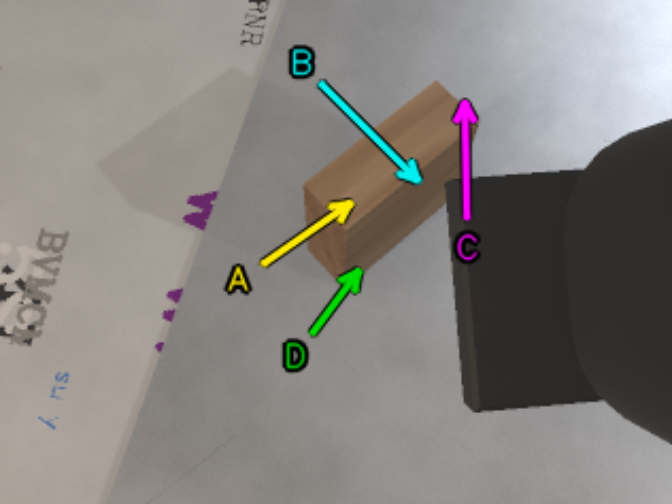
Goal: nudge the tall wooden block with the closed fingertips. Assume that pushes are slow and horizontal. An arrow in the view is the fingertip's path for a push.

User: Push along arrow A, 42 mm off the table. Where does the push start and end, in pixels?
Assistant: From (263, 263) to (349, 203)

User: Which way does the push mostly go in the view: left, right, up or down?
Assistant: right

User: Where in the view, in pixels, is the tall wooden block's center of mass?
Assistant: (387, 189)

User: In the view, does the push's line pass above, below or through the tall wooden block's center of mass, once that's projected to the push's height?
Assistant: Through it

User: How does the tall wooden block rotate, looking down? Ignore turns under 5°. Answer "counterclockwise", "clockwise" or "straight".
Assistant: straight
